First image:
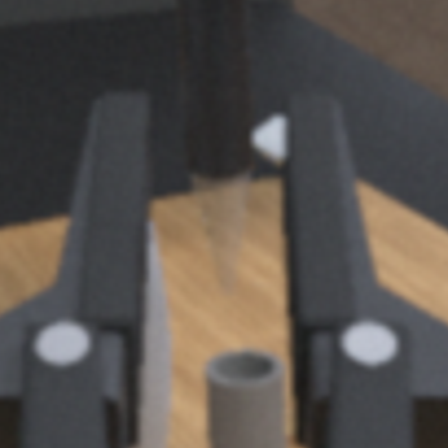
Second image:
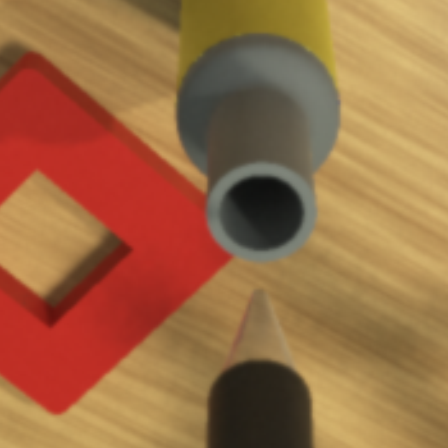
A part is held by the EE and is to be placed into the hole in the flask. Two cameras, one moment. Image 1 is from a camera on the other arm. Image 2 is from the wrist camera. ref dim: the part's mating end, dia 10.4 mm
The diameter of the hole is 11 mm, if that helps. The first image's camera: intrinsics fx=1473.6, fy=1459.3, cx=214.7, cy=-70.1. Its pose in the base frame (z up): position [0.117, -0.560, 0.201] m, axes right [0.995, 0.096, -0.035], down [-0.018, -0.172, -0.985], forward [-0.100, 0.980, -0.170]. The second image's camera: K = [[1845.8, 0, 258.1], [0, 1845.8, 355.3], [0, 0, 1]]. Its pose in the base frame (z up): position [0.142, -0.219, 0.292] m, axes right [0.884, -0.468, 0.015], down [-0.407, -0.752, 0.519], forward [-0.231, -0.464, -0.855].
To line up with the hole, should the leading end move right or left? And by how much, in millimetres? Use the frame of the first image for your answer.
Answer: 2.4 mm right
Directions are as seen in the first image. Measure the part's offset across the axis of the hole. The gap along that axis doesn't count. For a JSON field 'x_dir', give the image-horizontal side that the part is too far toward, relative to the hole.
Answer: left
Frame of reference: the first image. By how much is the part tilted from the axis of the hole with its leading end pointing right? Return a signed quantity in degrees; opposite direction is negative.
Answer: 1
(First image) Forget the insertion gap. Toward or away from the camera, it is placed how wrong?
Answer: Too much toward the camera
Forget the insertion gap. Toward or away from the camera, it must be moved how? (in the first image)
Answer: Away from the camera
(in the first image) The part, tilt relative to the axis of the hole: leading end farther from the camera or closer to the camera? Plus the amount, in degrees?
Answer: 0°
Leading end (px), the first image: (228, 294)
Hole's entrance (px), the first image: (244, 366)
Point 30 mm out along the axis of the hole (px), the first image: (239, 207)
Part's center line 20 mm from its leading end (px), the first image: (222, 185)
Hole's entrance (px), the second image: (261, 213)
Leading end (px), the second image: (259, 296)
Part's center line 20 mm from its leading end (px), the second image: (259, 384)
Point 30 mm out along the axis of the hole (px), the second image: (265, 331)
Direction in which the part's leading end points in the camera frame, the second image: [0.00, -0.53, 0.85]
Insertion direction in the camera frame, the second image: [-0.01, -0.52, 0.85]
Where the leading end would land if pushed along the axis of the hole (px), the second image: (257, 238)
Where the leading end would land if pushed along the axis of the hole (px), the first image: (231, 374)
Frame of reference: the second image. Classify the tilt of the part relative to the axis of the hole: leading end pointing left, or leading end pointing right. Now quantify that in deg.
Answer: 1° right
